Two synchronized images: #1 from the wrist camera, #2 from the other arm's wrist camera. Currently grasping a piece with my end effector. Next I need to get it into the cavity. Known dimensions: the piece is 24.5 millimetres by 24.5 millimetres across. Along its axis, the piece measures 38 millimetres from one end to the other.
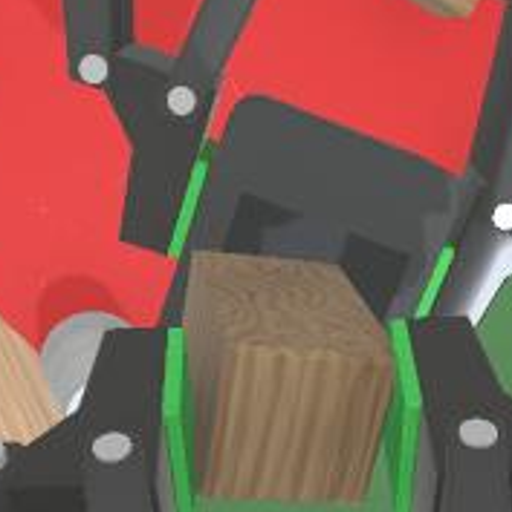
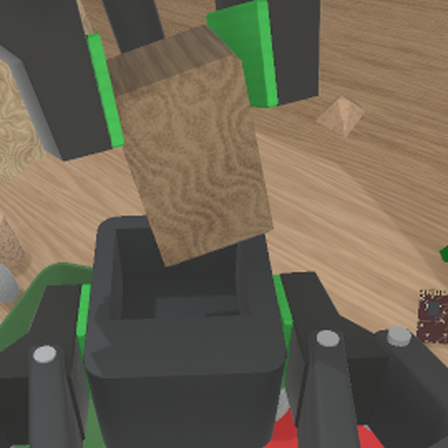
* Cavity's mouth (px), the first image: (295, 307)
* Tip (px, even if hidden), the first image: (252, 322)
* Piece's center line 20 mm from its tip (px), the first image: (276, 375)
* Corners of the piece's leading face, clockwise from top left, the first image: (197, 253), (329, 267), (303, 385), (178, 376)
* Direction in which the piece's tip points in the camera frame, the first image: [-0.21, -0.50, 0.84]
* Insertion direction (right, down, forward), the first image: [-0.02, -0.34, 0.94]
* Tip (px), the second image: (207, 223)
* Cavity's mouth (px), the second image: (178, 268)
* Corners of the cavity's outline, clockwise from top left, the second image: (115, 229), (238, 224), (251, 315), (108, 320)
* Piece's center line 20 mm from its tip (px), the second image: (184, 144)
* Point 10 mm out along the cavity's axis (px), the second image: (176, 236)
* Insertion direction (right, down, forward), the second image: [0.03, 0.65, 0.76]
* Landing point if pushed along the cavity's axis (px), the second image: (207, 260)
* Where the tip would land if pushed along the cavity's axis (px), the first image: (253, 307)
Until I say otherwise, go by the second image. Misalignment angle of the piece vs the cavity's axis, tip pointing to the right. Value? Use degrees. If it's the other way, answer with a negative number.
14
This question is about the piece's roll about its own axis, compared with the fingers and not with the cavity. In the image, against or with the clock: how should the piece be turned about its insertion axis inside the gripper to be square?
against the clock
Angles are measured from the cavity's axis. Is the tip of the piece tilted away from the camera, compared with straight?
No
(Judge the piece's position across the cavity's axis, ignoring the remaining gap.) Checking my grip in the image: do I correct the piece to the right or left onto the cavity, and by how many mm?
Left, 7.1 mm
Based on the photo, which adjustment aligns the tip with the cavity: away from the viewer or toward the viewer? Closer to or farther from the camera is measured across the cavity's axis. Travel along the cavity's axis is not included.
Toward
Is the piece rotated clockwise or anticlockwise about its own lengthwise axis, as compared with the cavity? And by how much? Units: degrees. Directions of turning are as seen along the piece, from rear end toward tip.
Anticlockwise, 11°
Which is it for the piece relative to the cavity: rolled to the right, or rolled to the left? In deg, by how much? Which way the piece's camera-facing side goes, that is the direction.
Right, 11°
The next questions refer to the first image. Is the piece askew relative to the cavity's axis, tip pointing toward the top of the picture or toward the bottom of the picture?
Up
